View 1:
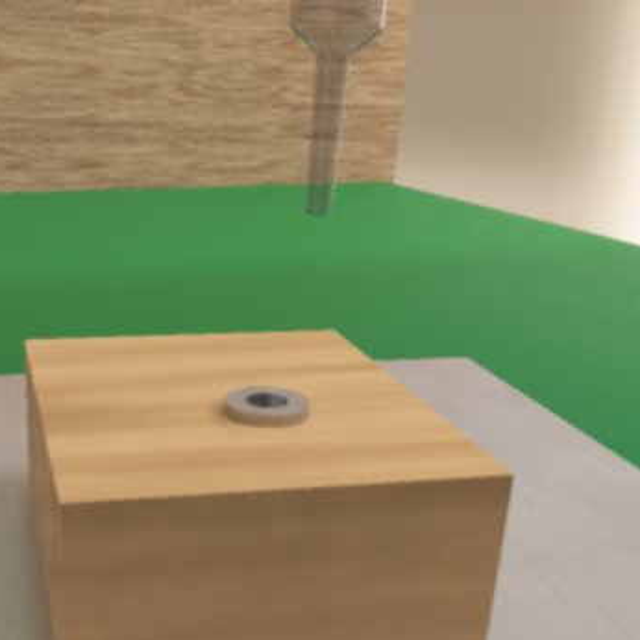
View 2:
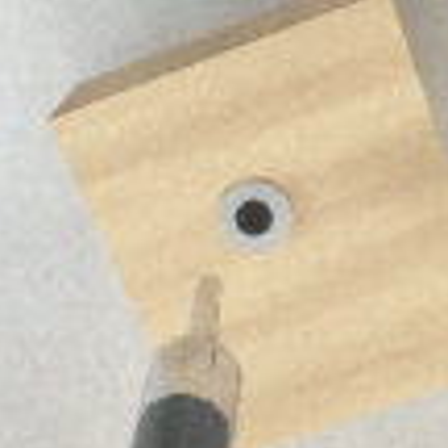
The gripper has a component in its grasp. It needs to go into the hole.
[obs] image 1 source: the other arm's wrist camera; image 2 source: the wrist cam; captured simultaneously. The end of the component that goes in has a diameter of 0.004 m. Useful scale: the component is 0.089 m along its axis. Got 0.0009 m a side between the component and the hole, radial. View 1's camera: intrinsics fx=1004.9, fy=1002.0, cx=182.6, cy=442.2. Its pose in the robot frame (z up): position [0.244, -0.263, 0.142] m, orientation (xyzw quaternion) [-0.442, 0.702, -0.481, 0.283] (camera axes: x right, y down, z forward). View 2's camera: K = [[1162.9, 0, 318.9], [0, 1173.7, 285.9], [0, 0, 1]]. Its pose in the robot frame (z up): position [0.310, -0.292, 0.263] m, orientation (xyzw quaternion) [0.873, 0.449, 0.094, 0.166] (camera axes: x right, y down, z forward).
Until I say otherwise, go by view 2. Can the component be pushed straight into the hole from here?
Not yet. Swing the component's back end 7° towards the camera, pivoting on its tip. Shift the component 5 mm right and 1 mm towards the camera. Then push it straight in.
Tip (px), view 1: (318, 214)
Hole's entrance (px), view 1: (266, 400)
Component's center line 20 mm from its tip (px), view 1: (334, 43)
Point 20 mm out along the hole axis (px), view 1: (276, 251)
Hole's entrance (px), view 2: (254, 218)
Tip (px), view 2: (209, 284)
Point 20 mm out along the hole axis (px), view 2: (248, 266)
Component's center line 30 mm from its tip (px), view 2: (186, 419)
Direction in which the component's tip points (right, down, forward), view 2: [0.00, -0.48, 0.88]
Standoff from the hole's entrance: 25 mm
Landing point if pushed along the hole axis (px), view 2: (221, 222)
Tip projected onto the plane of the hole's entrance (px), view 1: (303, 401)
